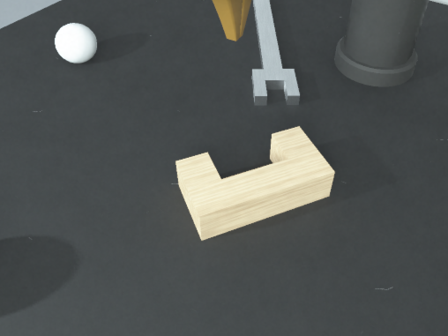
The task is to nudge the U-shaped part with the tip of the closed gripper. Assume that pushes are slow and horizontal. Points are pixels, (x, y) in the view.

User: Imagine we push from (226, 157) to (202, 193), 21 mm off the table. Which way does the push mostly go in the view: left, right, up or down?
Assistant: down

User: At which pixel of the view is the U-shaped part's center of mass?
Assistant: (256, 183)

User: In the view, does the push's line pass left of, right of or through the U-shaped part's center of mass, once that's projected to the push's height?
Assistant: Left of it

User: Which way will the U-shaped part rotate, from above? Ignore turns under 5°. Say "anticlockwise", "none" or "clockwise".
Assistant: anticlockwise
